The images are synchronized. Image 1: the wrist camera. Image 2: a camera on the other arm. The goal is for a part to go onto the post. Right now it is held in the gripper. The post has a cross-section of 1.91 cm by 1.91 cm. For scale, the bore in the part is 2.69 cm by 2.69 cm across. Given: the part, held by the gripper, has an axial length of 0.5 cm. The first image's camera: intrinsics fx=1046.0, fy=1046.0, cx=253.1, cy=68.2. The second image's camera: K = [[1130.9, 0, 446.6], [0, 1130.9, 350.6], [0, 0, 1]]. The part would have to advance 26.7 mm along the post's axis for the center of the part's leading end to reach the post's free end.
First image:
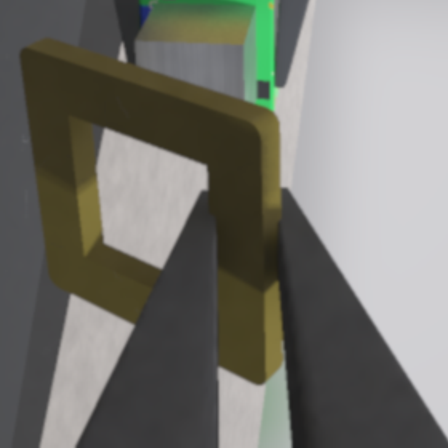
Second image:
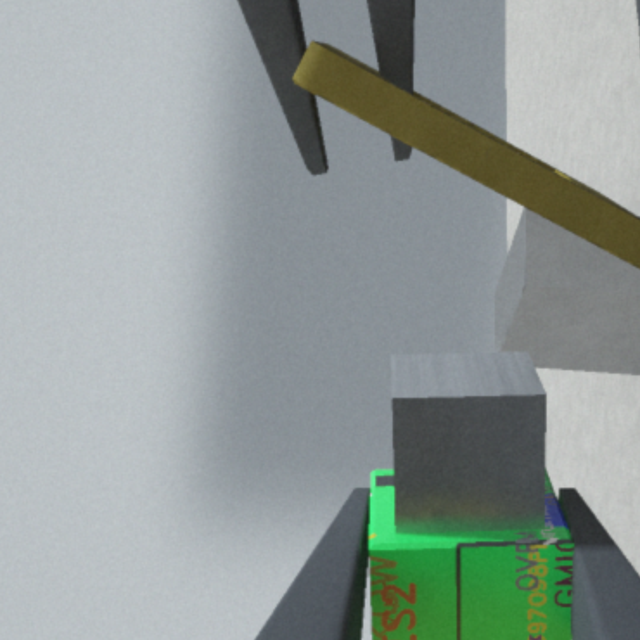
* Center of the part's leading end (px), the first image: (160, 200)
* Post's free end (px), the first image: (191, 92)
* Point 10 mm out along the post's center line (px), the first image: (180, 118)
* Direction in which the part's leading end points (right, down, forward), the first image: [0.58, -0.37, 0.72]
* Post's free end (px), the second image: (464, 373)
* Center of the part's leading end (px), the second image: (463, 163)
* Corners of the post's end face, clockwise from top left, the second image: (391, 354), (527, 351), (546, 394), (391, 398)
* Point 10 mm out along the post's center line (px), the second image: (464, 299)
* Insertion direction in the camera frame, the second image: [0.01, 0.96, 0.28]
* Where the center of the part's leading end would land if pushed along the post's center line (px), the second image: (464, 361)
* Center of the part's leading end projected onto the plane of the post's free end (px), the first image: (190, 120)
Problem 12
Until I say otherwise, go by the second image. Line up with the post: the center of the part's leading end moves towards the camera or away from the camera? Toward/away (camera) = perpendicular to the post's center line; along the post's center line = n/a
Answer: Towards
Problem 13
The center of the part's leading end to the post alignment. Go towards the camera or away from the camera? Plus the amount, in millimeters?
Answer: Towards, 5.7 mm
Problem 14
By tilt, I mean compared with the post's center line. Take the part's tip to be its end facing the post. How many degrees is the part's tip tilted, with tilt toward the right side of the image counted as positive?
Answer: -29°
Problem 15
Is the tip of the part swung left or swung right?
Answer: It's swung left.
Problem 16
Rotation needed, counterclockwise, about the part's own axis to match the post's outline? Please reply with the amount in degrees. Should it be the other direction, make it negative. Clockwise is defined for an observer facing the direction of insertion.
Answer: 0
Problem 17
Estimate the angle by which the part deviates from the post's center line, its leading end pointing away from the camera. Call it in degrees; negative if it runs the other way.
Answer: -4
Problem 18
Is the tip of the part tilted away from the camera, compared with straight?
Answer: No
